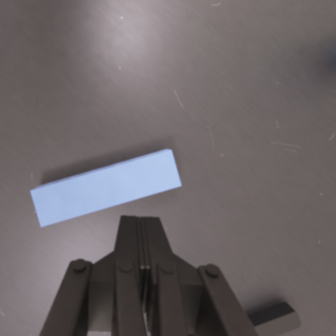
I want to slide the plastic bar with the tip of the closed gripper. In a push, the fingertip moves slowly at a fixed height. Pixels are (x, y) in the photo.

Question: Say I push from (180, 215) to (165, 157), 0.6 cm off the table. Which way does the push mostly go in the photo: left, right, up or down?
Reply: up

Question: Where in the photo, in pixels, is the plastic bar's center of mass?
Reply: (107, 185)

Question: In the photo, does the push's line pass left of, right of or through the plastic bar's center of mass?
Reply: Right of it

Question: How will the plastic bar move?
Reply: It slides, and turns counterclockwise by about 25° (seen from above).
